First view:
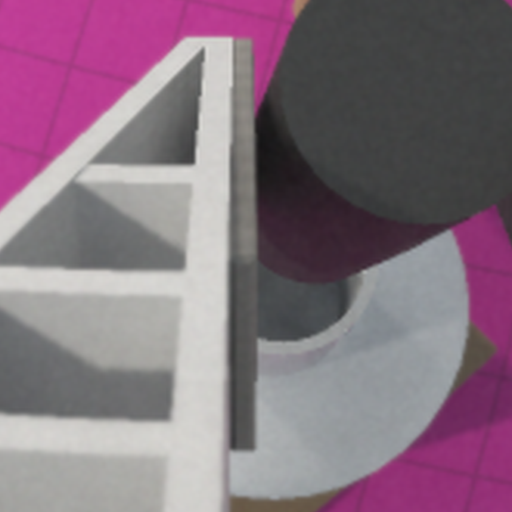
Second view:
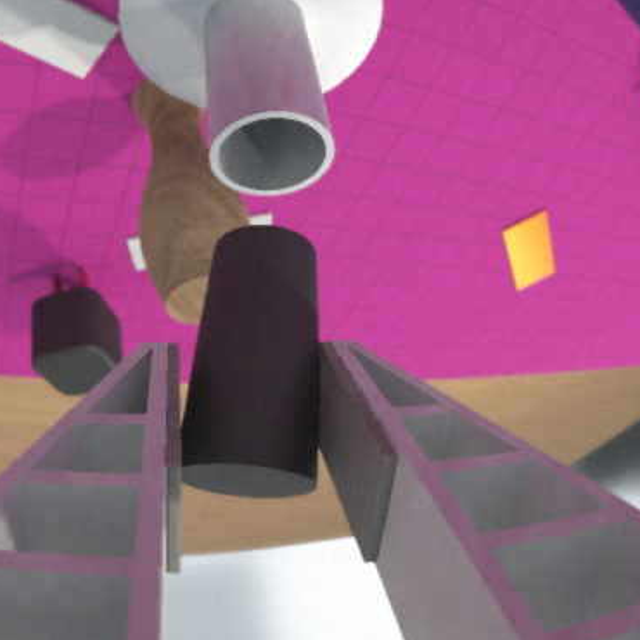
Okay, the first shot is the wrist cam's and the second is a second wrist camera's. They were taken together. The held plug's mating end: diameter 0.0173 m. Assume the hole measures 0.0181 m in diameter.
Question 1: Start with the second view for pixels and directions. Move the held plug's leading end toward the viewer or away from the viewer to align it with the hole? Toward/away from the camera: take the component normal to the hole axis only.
toward
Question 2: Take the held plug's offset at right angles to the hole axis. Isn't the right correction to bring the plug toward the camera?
Yes
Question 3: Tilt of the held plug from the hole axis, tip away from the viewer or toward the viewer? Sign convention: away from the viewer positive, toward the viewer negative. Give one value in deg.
2
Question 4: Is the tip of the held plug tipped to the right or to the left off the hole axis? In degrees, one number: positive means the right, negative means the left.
8
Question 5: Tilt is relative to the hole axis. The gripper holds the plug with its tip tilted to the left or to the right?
The tip is tilted to the right.
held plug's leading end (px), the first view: (314, 202)
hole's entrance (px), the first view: (282, 259)
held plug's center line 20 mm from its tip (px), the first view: (365, 145)
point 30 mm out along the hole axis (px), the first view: (293, 198)
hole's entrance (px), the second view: (272, 156)
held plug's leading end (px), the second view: (265, 255)
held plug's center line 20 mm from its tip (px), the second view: (255, 377)
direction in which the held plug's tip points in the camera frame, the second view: [0.14, -0.82, 0.55]
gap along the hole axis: 17.8 mm
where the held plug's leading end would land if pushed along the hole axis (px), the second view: (256, 165)
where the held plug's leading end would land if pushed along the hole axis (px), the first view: (304, 237)
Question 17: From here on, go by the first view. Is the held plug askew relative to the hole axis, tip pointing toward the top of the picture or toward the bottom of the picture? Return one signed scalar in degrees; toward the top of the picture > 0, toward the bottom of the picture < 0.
0
